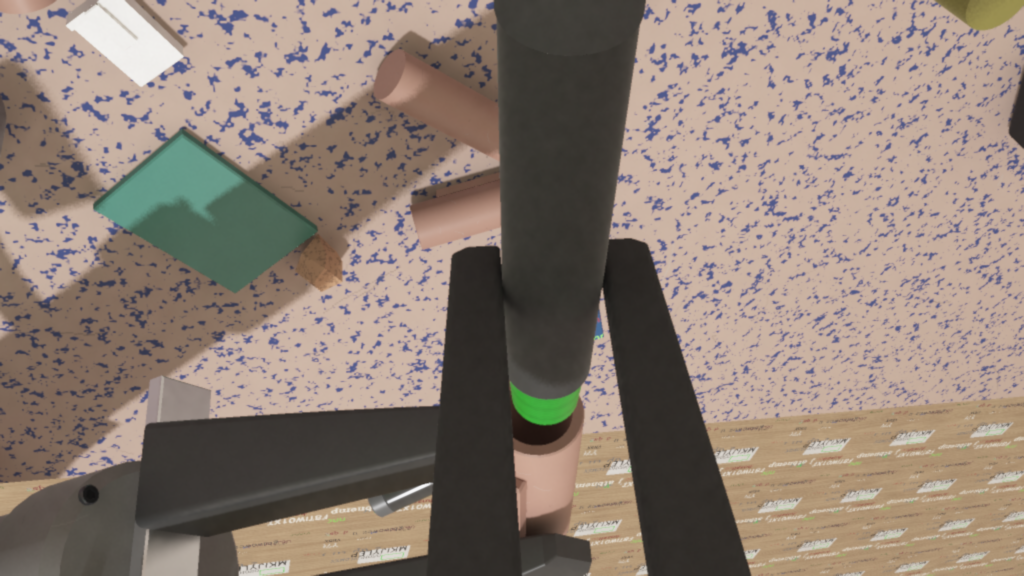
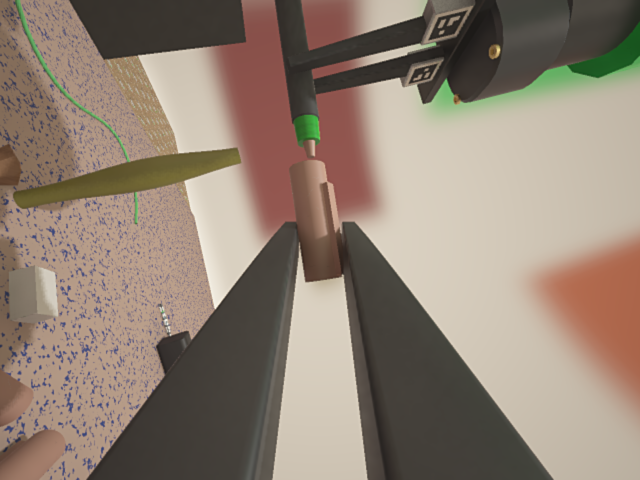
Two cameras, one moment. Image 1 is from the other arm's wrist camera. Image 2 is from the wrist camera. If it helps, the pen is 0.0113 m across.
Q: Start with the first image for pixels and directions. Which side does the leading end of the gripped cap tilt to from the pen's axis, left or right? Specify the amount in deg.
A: 0 degrees
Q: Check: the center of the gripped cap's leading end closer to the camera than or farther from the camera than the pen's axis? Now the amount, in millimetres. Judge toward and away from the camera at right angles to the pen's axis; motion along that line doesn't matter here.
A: Farther, 2.4 mm
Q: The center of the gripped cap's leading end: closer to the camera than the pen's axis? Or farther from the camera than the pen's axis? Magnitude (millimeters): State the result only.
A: Farther, 2.4 mm
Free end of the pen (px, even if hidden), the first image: (543, 413)
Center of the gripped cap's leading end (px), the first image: (536, 412)
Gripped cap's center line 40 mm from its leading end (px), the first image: (533, 500)
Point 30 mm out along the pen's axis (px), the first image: (539, 484)
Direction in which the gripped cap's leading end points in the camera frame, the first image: [-0.01, -0.56, -0.83]
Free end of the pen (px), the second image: (311, 157)
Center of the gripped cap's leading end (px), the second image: (306, 166)
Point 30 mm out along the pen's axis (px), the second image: (320, 222)
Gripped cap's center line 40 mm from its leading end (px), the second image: (320, 256)
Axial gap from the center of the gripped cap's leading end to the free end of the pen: 4.5 mm
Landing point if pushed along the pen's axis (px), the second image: (305, 157)
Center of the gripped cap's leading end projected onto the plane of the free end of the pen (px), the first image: (536, 399)
